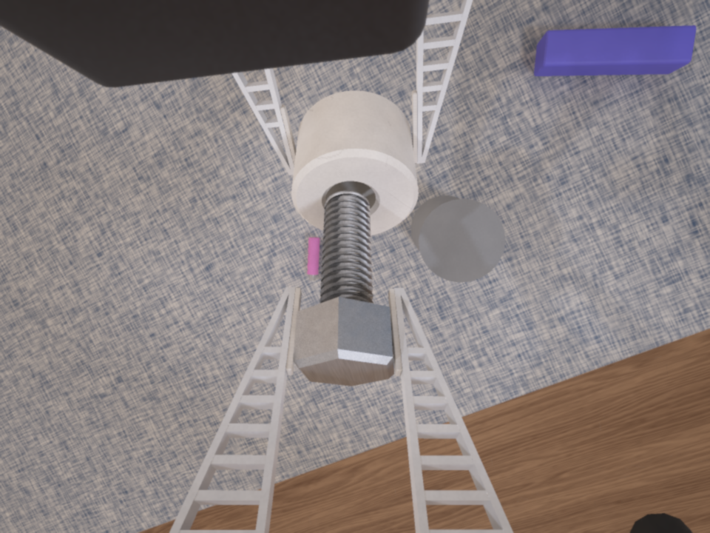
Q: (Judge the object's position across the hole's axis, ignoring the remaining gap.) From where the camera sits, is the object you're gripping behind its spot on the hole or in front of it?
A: Behind
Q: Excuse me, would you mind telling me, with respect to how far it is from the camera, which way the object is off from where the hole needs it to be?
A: Too far from the camera
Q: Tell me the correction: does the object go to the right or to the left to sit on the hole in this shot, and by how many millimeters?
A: To the right, 1.6 millimeters
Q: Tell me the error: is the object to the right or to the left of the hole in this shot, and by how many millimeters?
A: To the left, 1.6 millimeters
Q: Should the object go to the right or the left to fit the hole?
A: It should go to the right.
